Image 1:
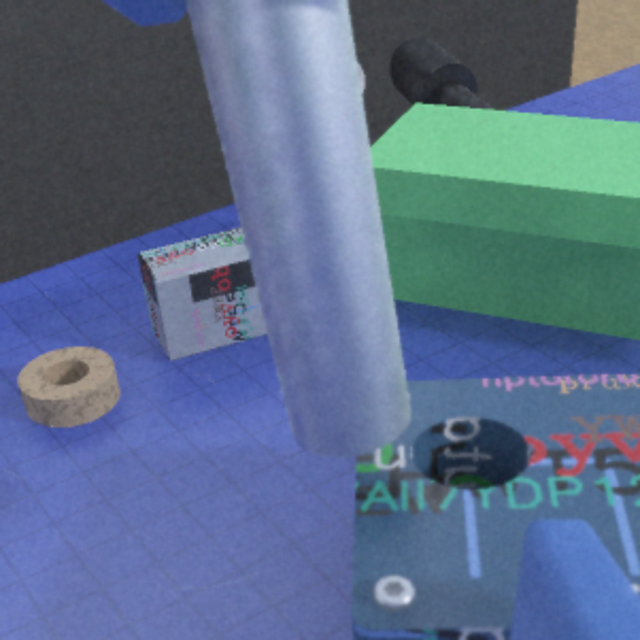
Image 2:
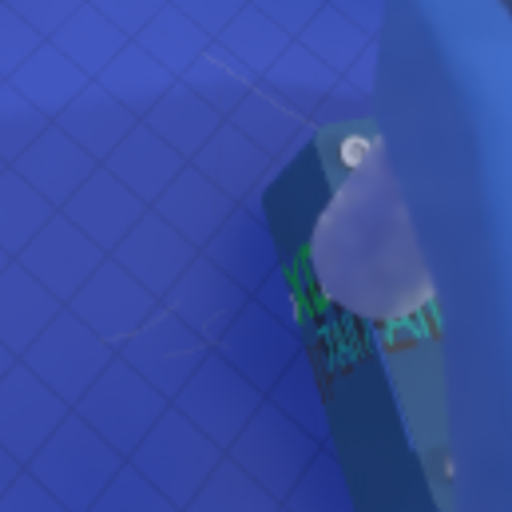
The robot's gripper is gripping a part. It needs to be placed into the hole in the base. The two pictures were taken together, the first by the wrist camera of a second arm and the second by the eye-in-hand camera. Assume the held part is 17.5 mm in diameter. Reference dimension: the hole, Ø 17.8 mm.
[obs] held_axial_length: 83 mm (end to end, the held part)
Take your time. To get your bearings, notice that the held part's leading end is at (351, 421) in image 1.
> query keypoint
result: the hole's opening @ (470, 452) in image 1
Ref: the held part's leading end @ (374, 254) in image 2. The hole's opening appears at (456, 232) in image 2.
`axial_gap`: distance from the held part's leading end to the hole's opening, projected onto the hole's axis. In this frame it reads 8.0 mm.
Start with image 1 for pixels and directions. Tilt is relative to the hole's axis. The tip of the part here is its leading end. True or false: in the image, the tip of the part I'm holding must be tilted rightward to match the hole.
False
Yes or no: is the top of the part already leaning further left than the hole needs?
yes
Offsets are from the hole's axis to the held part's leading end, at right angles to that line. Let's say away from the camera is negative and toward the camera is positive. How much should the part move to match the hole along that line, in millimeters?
-2 mm
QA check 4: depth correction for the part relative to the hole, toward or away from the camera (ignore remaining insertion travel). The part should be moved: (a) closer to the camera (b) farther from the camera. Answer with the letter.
b
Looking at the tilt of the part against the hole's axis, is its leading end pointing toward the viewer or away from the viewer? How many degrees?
toward, 1°
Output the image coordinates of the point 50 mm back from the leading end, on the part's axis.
(280, 67)
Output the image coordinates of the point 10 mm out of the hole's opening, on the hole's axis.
(472, 397)
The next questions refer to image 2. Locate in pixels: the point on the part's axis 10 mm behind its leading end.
(394, 233)
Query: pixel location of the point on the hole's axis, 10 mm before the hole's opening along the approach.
(487, 211)
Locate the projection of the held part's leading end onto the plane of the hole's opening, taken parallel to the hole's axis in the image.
(354, 269)
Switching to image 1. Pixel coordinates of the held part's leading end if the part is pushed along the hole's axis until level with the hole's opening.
(353, 464)
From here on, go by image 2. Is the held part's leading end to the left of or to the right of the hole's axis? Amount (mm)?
left, 17 mm
